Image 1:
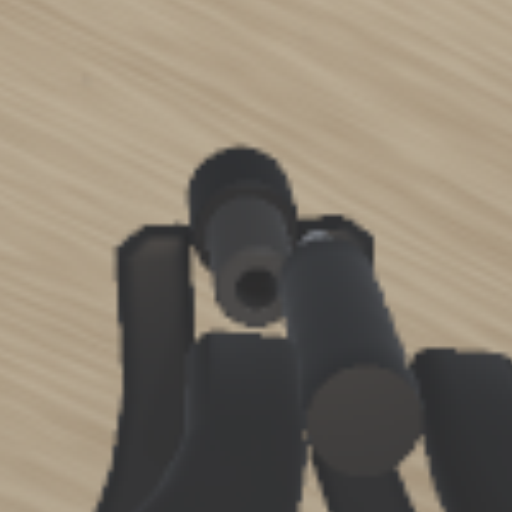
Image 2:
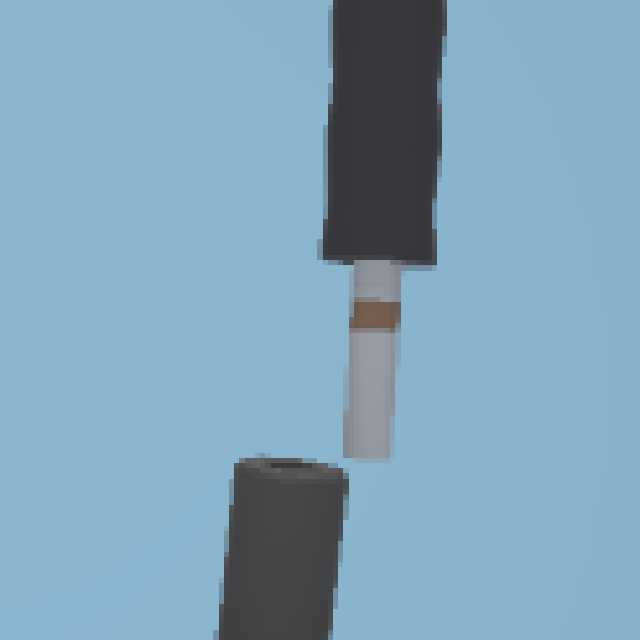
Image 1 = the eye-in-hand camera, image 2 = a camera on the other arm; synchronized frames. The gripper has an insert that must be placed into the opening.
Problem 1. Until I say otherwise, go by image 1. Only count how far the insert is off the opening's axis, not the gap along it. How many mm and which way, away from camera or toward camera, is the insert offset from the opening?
2.6 mm toward the camera.
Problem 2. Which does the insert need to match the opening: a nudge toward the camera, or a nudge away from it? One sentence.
It needs a nudge away from the camera.
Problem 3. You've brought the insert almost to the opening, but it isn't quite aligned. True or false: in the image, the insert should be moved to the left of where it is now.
True
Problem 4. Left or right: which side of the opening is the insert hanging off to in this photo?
right
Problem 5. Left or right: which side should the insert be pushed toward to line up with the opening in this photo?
left
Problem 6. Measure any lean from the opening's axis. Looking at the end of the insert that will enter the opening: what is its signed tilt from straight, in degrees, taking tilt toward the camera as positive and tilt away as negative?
-8°
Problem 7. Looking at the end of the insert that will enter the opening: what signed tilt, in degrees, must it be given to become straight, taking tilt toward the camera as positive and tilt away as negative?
8°
